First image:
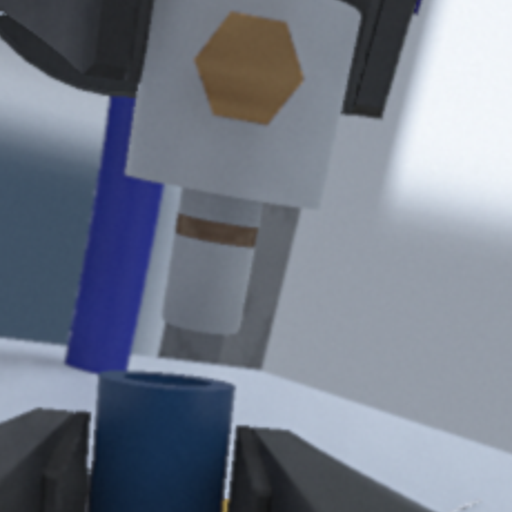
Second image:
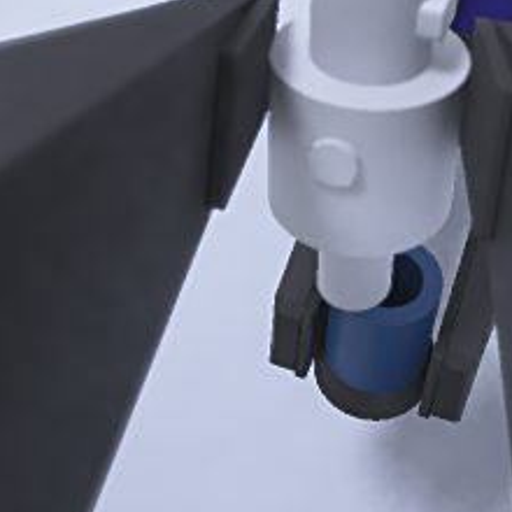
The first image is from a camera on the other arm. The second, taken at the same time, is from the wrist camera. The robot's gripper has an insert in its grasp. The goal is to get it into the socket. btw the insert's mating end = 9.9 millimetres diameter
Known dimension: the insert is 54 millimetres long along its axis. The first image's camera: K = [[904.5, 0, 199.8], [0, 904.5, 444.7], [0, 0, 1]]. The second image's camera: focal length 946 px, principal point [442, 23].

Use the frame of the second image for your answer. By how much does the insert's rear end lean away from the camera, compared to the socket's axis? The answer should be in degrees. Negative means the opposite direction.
7.9

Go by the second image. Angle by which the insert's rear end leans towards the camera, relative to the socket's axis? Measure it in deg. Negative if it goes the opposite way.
-7.9

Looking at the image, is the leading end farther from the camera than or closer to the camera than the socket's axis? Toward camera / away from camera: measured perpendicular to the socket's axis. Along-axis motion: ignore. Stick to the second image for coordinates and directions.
closer

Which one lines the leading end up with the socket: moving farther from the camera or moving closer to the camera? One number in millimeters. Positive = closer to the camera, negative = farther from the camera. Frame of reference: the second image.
-6.8
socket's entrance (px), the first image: [167, 379]
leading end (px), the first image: [199, 325]
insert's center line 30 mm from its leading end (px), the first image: [245, 67]
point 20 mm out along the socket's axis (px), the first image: [182, 204]
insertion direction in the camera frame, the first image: [-0.09, 0.98, 0.18]
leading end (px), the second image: [354, 284]
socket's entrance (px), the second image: [388, 277]
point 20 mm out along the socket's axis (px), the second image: [405, 184]
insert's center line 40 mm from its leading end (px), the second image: [371, 31]
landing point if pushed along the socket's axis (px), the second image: [350, 312]
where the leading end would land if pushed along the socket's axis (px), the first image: [195, 375]
